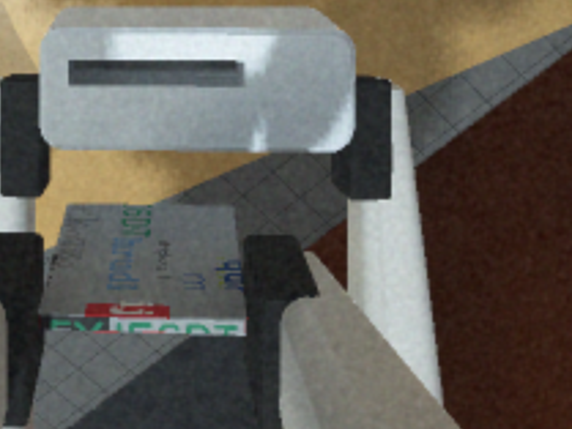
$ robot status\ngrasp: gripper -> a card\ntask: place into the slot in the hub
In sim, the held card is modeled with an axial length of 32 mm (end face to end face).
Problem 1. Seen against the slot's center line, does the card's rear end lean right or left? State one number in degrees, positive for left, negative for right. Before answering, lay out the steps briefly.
Leading end at [149, 210]
30 mm back along its center line: [142, 316]
If it were straight, that would be at [151, 297]
The difference has a component of 9.5 px left
At about 8.59 px/mm, that's 9.5 / 8.59 = 1.1 mm
Its rear end leans asin(1.1 / 30) = 2° that way, so its leading end points right
=> 2
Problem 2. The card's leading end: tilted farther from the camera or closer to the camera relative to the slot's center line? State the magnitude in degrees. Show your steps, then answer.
If it were straight, the card would be seen about 19° from end-on
It's seen about 24° from end-on
Its rear end leans 24 - 19 = 5° farther from the camera, so its leading end points closer to the camera
=> closer, 5°
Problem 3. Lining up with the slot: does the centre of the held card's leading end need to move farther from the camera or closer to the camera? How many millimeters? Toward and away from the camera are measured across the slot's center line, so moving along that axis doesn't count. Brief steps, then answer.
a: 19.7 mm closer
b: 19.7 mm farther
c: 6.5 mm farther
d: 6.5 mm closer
Leading end at [149, 210], slot at [156, 73]
Gap along the axis ≈ 2.9 mm
Pushed straight in, it lands at [149, 204]
Its miss has a component of 130.8 px farther from the camera
Scale that way ≈ 6.65 px/mm
Offset = 130.8 / 6.65 = 19.7 mm
=> a
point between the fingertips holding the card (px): [143, 292]
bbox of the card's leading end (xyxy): [67, 202, 233, 219]
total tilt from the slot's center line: 5°
